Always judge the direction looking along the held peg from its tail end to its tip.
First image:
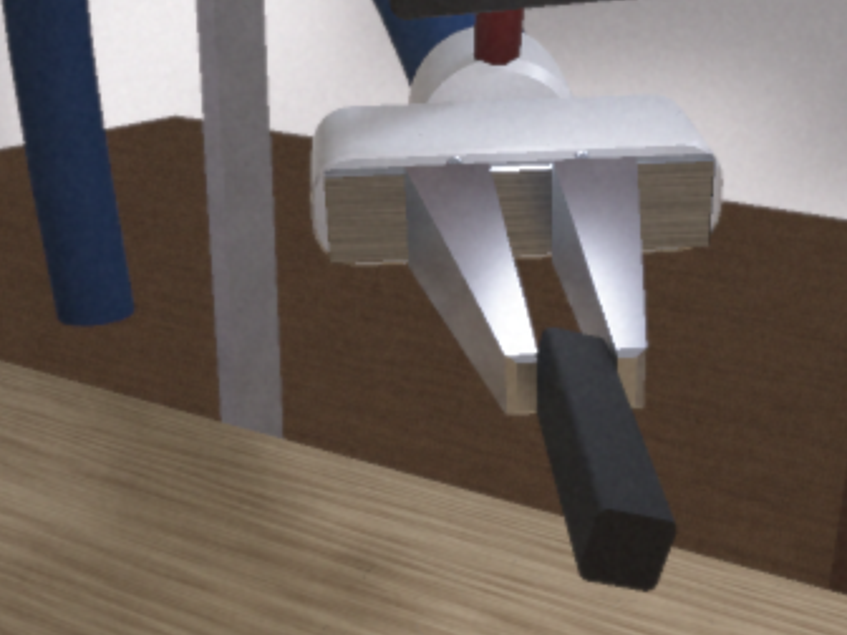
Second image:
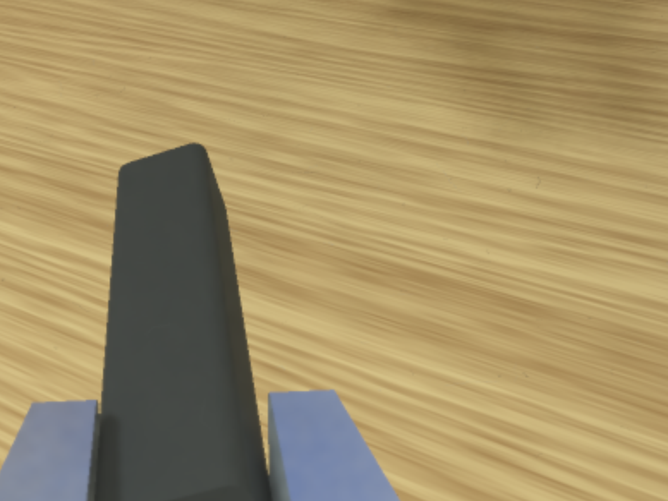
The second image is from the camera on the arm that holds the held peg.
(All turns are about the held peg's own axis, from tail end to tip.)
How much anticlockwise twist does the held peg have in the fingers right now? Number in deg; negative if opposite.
15
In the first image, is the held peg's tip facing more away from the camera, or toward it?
Toward
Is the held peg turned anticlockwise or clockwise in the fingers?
Anticlockwise
